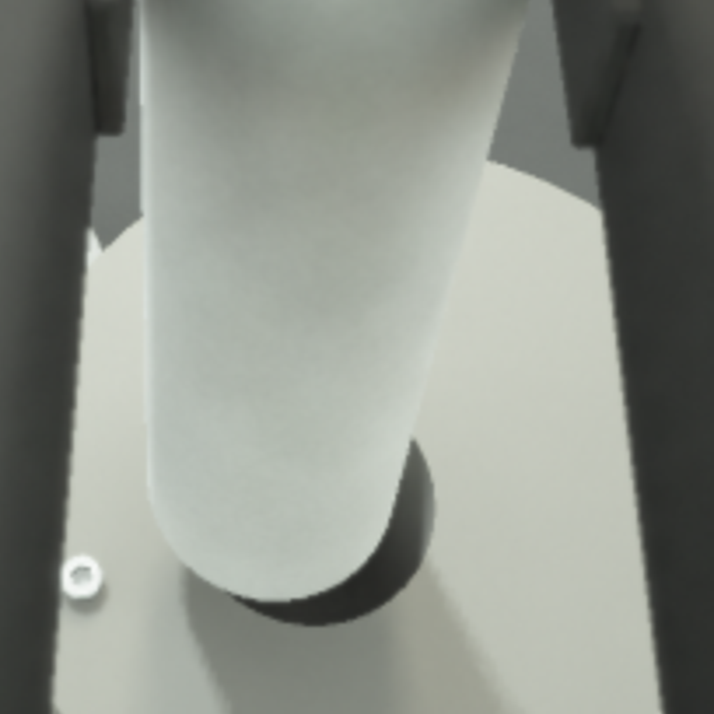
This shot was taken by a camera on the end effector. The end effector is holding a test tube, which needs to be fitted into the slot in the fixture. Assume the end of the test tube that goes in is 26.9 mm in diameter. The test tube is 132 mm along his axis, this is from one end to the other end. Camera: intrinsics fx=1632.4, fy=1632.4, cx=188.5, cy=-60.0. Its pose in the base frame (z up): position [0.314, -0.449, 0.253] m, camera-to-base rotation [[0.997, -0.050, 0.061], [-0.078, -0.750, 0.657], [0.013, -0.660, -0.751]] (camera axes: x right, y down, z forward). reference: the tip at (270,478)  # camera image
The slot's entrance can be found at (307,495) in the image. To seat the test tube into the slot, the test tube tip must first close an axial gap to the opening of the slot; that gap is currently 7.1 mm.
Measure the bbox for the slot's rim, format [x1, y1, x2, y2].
[181, 378, 435, 624]

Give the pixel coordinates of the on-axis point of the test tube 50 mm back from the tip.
(299,241)

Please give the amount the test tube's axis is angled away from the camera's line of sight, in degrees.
23°

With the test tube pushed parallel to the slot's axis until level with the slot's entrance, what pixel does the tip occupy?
(267,504)

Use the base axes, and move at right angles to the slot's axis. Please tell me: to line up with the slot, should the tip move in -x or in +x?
+x

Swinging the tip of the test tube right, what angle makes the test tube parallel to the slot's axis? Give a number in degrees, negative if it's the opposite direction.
0

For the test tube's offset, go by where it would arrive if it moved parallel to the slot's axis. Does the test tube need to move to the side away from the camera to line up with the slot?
Yes

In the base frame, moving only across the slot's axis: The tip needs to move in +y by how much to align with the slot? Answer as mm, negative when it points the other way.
1

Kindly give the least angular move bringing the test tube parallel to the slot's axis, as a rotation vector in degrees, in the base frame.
[0, 0, 0]

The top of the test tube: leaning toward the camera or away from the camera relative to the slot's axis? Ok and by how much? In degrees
0°

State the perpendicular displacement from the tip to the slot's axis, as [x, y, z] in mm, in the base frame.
[4.7, 0.7, 0.0]
